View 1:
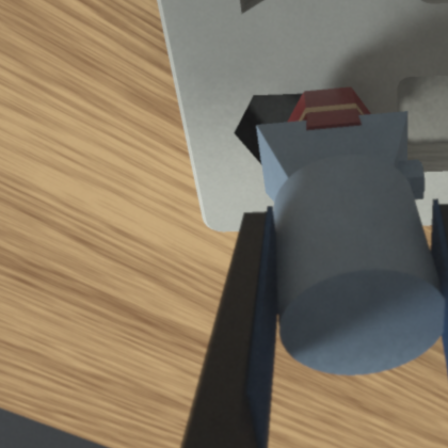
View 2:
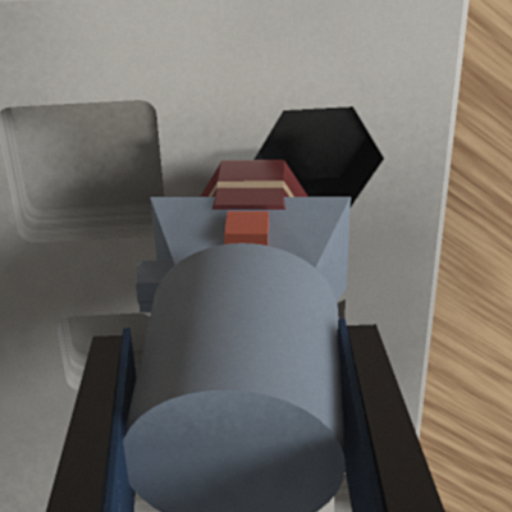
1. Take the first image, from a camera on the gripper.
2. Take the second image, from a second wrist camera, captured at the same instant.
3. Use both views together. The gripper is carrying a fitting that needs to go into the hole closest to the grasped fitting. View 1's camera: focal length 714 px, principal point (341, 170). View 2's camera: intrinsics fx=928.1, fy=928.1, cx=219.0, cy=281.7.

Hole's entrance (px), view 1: (283, 131)
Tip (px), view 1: (329, 121)
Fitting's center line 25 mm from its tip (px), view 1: (340, 186)
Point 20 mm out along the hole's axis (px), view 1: (276, 181)
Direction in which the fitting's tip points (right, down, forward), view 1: [-0.10, -0.59, 0.80]
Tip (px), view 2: (254, 204)
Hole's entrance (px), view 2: (317, 162)
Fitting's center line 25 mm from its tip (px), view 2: (247, 287)
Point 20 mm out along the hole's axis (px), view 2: (331, 221)
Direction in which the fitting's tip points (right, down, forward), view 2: [0.07, -0.58, 0.81]
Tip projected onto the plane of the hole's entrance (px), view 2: (252, 191)
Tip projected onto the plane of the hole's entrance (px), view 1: (329, 111)

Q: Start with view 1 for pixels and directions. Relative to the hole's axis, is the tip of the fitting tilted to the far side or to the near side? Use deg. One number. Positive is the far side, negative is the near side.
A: 1.0

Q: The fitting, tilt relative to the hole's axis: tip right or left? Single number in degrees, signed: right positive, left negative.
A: -6.0

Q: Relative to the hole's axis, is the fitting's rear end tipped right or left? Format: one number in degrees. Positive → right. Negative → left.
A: 6.0

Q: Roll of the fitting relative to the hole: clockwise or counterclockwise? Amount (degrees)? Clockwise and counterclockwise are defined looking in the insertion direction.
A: 0.0 degrees

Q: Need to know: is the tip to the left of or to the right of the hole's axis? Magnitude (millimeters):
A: Right, 11 mm

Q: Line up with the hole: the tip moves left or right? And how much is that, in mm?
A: Left, 11 mm

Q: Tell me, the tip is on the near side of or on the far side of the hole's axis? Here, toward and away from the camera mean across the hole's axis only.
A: Near side

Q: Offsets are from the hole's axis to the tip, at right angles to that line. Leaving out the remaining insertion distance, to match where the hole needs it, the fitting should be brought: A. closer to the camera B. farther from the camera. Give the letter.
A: B

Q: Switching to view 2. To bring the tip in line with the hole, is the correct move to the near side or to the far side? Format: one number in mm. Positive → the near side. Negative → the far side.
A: 3

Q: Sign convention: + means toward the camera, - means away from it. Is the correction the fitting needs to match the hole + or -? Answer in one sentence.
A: The correction is +.
